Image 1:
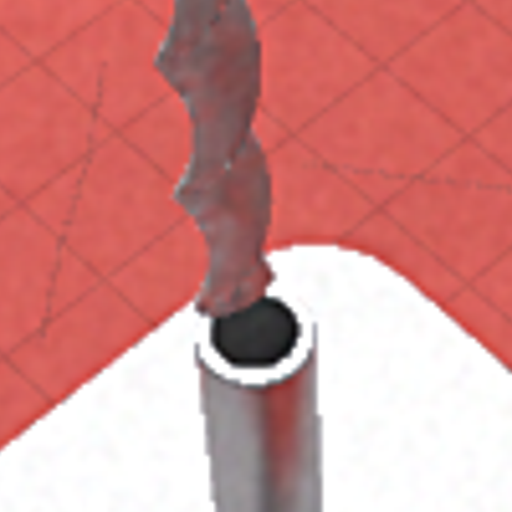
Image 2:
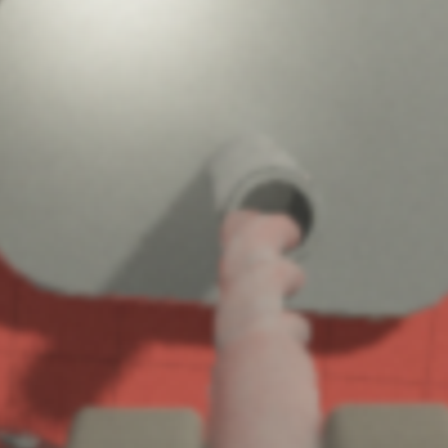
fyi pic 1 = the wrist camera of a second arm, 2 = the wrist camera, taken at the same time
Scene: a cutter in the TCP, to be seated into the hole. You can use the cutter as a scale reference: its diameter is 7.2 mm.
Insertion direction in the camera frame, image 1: [-0.03, 0.56, 0.83]
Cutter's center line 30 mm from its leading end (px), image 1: (211, 89)
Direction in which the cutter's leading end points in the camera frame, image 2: [0.01, -0.28, 0.96]
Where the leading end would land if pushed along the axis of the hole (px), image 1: (238, 349)
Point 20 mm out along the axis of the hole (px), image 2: (293, 248)
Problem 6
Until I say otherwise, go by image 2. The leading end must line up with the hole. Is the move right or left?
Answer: Right
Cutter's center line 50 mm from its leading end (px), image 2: (262, 376)
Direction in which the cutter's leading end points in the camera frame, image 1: [-0.04, 0.48, 0.87]
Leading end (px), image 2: (260, 231)
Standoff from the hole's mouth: 9 mm
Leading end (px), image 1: (233, 291)
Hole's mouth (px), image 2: (275, 218)
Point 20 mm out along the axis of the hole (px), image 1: (243, 189)
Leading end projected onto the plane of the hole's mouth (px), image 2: (254, 219)
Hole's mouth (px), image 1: (254, 331)
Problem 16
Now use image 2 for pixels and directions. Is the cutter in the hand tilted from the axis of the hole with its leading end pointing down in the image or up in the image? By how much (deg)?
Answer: Up, 3 degrees
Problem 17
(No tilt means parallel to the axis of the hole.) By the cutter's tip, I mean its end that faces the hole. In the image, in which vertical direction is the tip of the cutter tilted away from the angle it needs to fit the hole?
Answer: Up
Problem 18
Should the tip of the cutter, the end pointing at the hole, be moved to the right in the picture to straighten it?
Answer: No
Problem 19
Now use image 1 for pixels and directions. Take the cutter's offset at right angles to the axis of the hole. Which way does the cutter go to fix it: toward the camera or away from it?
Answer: Away from the camera, 2 mm.
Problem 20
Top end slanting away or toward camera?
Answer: toward
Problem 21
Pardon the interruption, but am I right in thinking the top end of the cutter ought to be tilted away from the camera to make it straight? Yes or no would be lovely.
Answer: Yes
